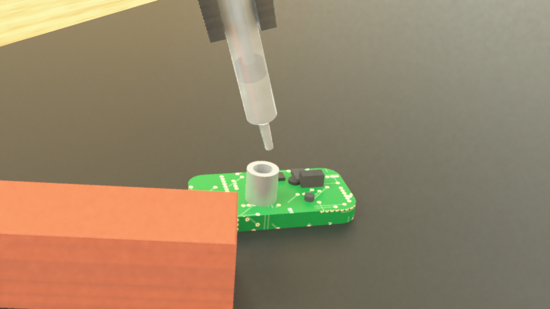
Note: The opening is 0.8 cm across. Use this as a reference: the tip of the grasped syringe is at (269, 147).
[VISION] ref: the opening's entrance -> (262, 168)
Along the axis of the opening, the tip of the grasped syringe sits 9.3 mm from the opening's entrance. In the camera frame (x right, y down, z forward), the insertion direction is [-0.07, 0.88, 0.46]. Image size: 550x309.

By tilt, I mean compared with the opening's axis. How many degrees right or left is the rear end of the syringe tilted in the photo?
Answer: 14.2° left.
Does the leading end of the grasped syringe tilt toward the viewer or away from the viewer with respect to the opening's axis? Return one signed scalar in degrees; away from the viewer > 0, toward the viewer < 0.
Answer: 11.0
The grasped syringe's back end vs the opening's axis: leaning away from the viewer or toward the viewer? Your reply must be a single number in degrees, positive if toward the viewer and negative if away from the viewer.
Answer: 11.0
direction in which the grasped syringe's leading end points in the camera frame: [0.18, 0.77, 0.61]
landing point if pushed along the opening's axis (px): (267, 168)
